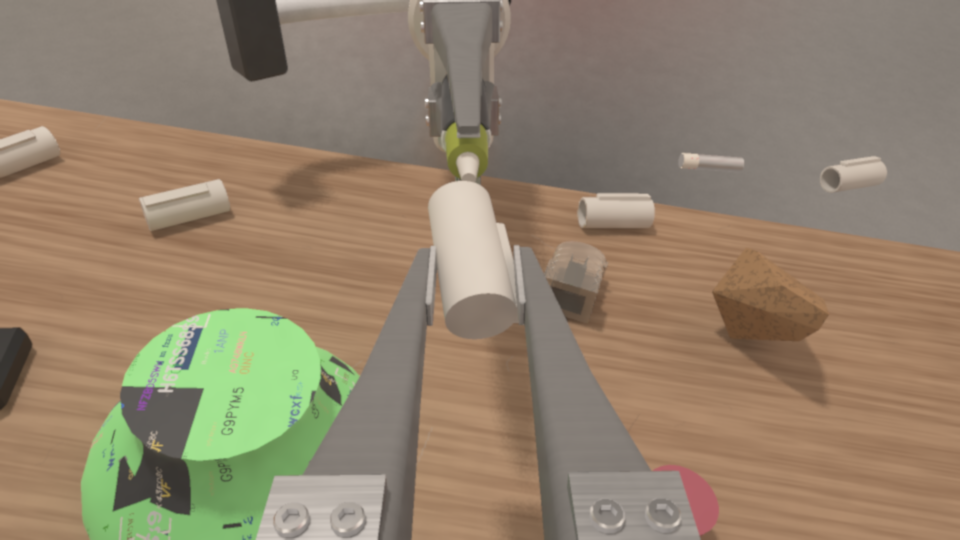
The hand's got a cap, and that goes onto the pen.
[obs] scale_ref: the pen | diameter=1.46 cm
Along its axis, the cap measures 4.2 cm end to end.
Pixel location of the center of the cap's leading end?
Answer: (459,204)
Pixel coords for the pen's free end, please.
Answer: (468,179)
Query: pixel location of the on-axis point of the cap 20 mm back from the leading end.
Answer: (468,253)
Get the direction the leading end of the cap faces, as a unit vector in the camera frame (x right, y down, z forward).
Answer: [-0.15, -0.73, 0.66]
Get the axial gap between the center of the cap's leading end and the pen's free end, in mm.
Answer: 13.2
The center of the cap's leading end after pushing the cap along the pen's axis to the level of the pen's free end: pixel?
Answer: (458,181)
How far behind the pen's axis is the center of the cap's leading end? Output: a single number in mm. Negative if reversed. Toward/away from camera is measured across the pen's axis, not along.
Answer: 0.7
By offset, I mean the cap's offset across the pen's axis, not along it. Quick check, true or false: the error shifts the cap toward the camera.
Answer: False
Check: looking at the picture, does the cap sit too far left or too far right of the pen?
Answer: Too far left
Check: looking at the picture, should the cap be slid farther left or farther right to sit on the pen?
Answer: Farther right
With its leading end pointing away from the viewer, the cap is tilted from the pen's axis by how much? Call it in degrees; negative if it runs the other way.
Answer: -10.0
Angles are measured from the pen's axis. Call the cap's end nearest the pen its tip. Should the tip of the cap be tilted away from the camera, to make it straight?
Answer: Yes
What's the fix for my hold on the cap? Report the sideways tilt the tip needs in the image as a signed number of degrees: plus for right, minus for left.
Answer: 6.0°
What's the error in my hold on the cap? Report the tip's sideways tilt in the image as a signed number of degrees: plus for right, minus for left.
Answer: -6.0°
